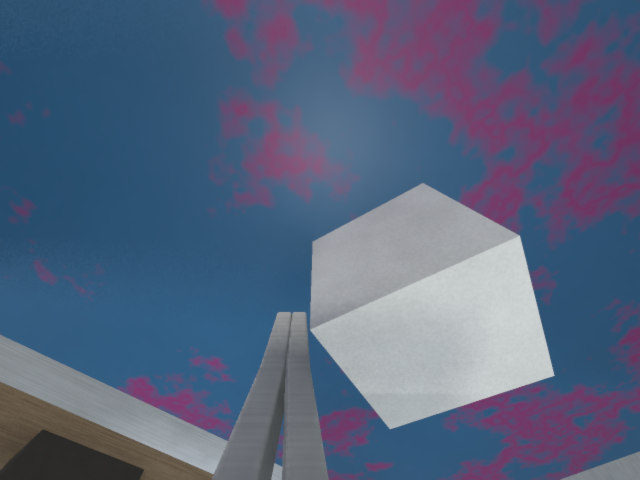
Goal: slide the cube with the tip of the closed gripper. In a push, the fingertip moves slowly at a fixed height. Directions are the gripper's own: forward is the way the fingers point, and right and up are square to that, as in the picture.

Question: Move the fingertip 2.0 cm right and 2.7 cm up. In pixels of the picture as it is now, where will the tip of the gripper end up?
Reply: (341, 274)

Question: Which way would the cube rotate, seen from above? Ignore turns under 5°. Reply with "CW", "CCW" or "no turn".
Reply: CW

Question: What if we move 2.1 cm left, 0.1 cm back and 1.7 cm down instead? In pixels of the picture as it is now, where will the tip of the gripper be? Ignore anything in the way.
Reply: (248, 358)
